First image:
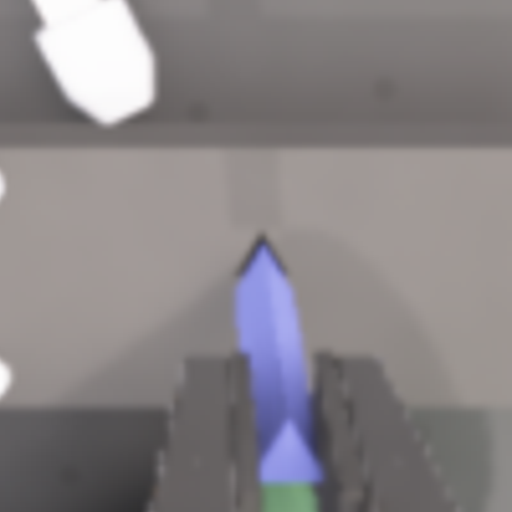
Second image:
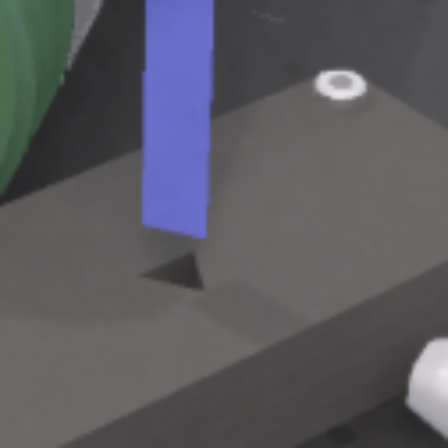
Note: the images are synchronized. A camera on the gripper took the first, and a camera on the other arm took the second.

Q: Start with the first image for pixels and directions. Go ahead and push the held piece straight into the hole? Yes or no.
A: Yes. It's lined up and straight, so slide it straight in.
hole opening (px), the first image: [261, 260]
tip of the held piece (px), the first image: [263, 276]
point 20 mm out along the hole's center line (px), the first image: [267, 307]
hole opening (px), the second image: [178, 272]
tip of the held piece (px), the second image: [180, 221]
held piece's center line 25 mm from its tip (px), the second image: [186, 35]
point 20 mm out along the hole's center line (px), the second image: [182, 129]
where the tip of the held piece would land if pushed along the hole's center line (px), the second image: [179, 273]
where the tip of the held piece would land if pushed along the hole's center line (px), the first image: [261, 260]
